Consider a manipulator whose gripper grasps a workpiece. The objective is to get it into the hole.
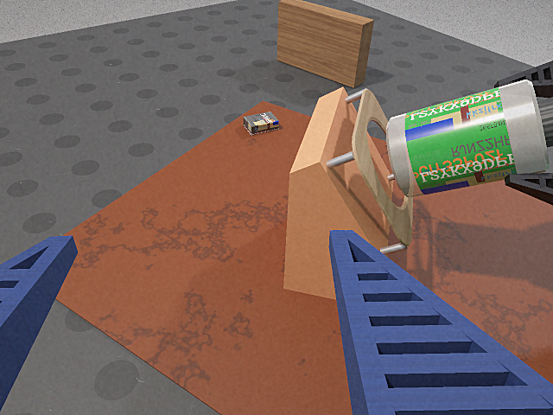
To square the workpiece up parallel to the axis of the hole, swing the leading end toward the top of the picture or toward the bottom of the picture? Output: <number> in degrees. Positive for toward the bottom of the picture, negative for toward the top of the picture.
6
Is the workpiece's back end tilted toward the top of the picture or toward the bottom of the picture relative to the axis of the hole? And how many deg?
6 deg down
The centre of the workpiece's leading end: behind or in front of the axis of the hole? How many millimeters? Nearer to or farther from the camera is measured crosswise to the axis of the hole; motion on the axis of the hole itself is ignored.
Hard to tell from this view: somewhere between 8 mm in front and 2 mm behind. I'd look again from closer, or from another side.
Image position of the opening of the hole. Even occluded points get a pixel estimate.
(388, 162)
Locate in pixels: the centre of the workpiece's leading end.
(398, 158)
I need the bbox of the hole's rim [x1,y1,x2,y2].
[368, 119, 406, 206]
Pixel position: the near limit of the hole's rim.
(375, 167)
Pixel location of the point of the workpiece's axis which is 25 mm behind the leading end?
(438, 148)
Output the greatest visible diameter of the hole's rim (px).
92
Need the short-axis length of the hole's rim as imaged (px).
25
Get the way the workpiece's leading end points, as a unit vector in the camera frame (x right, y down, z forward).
[-0.86, 0.18, 0.48]
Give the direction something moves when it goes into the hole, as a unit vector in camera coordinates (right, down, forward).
[-0.82, 0.28, 0.50]
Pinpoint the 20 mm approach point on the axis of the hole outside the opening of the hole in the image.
(417, 152)
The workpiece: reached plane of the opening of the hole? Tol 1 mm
no
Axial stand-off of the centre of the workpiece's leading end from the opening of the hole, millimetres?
8 mm
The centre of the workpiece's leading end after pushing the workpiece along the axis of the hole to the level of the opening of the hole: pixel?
(387, 162)
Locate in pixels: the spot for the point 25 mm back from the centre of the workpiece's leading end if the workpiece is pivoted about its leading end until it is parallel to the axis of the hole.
(436, 144)
